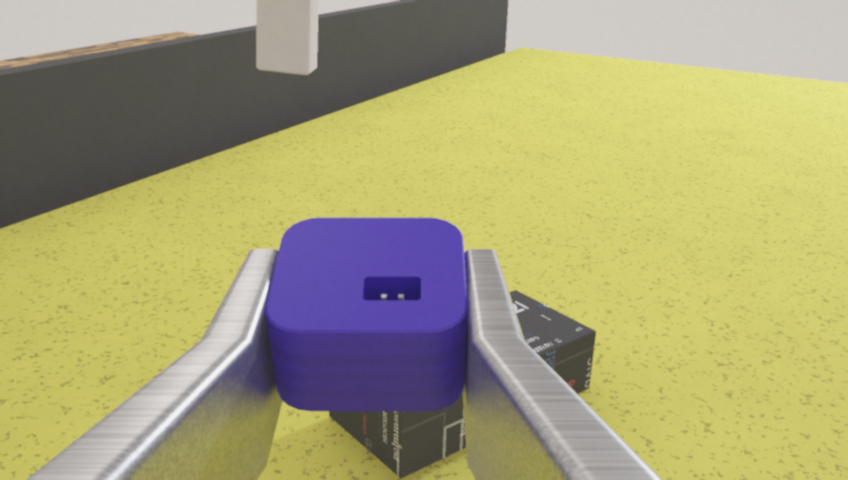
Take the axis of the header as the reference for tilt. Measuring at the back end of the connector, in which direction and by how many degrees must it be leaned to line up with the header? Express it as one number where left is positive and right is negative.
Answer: +6°
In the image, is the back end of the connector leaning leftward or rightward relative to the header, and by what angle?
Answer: Rightward, 6°
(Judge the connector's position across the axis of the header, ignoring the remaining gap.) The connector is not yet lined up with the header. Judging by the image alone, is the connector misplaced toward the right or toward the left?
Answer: Toward the left
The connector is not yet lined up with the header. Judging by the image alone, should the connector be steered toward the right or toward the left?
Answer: Toward the right
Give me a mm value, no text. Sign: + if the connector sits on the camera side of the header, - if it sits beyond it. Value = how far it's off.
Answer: -23.2
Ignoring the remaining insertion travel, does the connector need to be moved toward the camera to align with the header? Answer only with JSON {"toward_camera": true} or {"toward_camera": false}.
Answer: {"toward_camera": true}
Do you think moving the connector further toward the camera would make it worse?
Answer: No
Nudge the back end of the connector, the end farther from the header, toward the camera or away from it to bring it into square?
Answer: Toward the camera
